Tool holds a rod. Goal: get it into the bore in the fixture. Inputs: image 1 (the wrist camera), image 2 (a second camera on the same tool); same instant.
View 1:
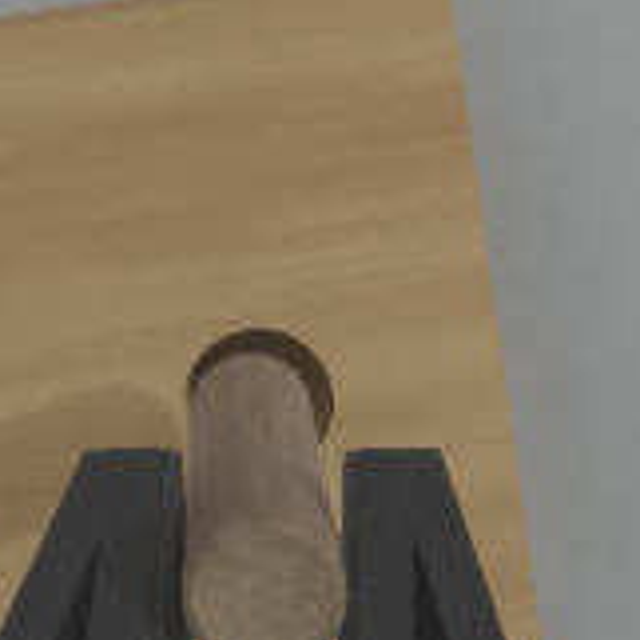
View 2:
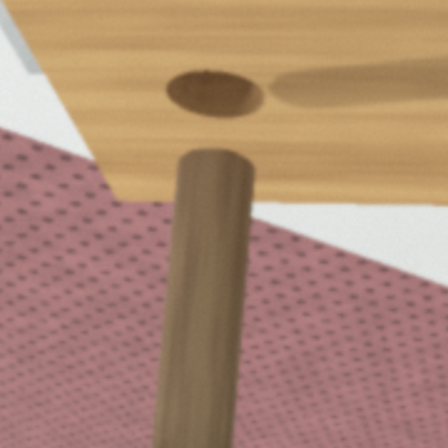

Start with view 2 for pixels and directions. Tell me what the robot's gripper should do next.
It's lined up and straight, so guide it straight in.
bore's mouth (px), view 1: [258, 403]
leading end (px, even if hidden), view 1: [250, 412]
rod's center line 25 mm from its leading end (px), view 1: [256, 488]
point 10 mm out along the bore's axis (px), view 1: [261, 429]
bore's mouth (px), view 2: [215, 94]
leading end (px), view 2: [216, 162]
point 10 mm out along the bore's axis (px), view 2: [208, 183]
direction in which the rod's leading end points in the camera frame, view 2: [0.07, -0.98, 0.20]
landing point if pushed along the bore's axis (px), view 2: [222, 98]
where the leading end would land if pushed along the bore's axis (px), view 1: [249, 393]
